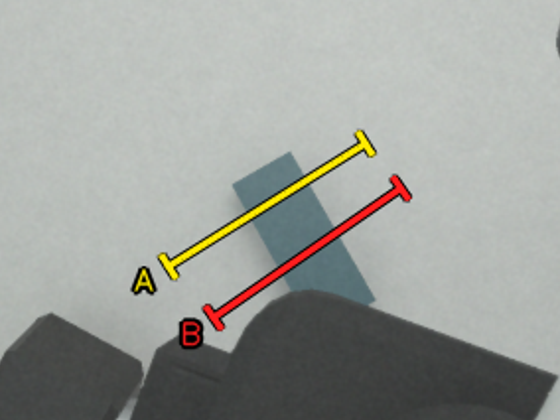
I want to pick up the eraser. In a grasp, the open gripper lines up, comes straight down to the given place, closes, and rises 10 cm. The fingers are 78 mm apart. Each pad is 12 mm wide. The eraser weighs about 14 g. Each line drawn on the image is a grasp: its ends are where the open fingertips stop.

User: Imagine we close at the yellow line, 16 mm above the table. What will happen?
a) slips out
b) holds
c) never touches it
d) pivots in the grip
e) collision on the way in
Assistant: c
